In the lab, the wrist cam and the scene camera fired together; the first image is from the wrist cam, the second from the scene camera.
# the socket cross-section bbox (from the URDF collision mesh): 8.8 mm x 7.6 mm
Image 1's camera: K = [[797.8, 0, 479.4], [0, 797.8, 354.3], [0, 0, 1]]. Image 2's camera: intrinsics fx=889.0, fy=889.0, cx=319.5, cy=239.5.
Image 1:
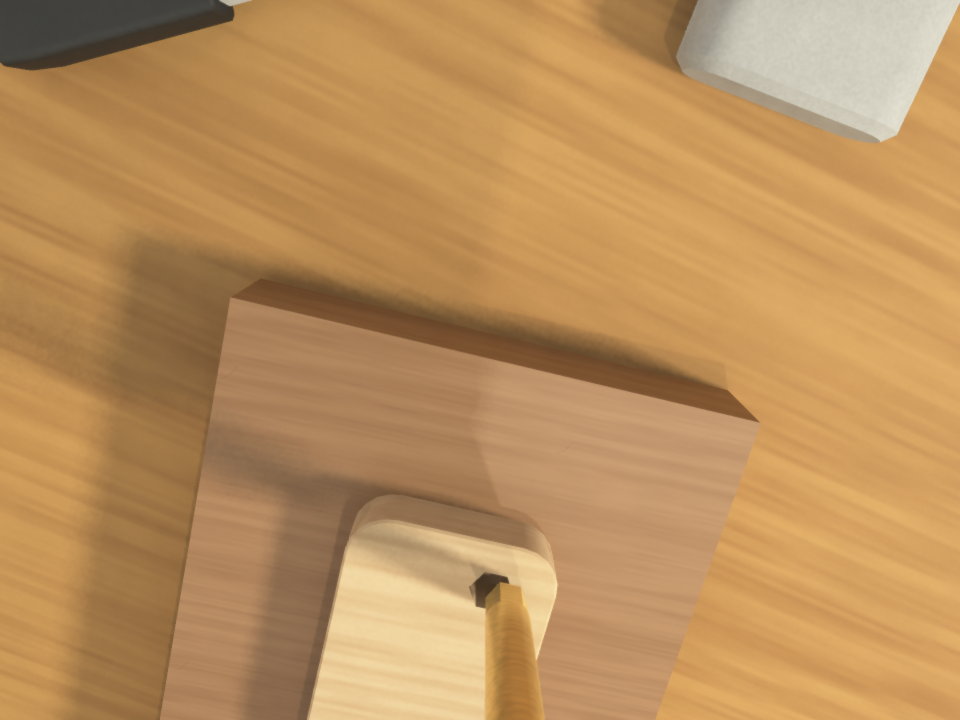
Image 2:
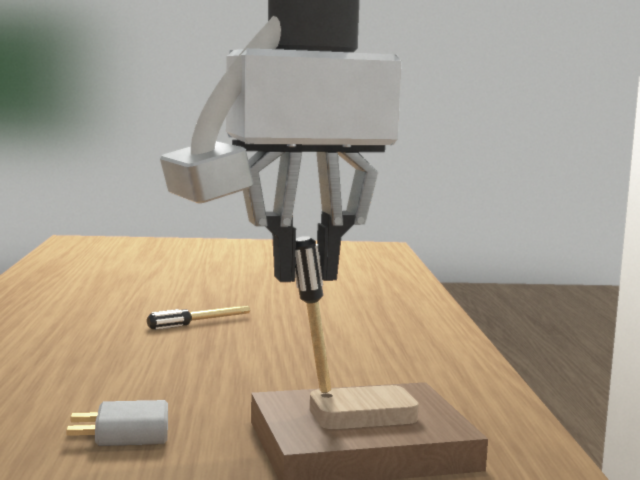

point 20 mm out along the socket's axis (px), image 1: (493, 657)
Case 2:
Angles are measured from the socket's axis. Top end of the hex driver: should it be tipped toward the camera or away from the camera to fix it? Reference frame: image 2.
away
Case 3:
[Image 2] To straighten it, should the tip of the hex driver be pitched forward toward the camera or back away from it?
The tip should be pitched forward toward the camera.
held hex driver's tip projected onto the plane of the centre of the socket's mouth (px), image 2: (325, 393)
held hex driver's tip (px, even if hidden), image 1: (506, 601)
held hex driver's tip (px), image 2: (325, 390)
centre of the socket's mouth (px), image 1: (491, 591)
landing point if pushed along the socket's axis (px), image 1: (506, 594)
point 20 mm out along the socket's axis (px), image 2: (327, 366)
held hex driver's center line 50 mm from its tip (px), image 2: (315, 320)
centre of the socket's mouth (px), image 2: (326, 395)
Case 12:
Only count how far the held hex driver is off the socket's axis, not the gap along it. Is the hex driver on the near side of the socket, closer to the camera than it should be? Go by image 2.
No
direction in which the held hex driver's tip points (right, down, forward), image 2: [0.14, 0.95, 0.28]
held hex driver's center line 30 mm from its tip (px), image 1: (511, 674)
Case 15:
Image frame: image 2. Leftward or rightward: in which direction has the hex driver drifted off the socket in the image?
Leftward
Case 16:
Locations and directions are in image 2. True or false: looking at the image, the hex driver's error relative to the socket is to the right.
False
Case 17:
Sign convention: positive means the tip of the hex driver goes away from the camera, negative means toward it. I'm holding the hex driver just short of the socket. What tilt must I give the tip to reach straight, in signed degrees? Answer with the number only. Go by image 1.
-11
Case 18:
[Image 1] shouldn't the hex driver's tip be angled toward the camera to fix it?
yes
